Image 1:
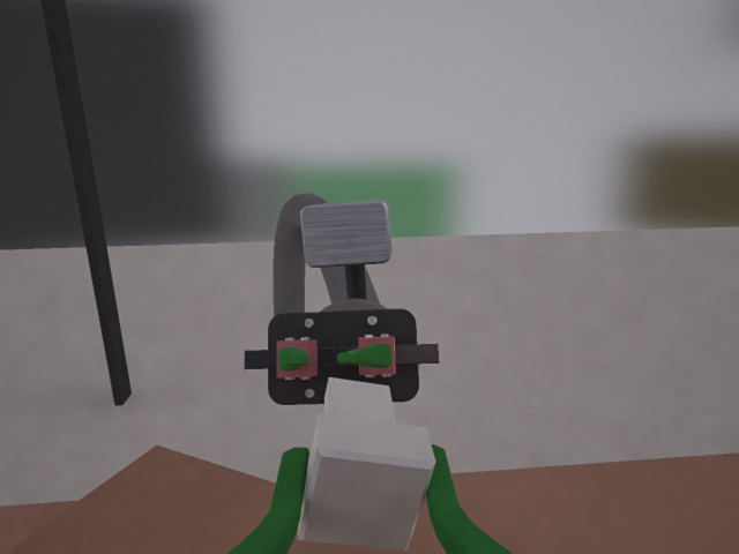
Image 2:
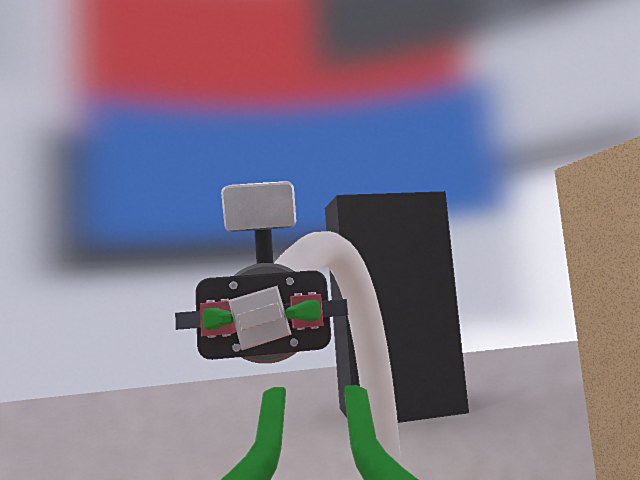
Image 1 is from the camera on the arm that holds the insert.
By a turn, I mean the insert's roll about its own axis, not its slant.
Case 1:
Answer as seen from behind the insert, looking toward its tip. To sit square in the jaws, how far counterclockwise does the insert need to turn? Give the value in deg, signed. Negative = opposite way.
13
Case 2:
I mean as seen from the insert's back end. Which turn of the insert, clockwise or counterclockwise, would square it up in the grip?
Counterclockwise
